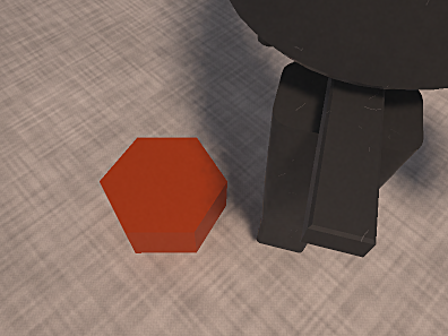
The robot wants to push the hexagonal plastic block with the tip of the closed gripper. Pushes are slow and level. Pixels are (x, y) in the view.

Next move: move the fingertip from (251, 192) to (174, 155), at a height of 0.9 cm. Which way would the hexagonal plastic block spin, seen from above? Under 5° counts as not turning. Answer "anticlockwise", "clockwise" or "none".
anticlockwise
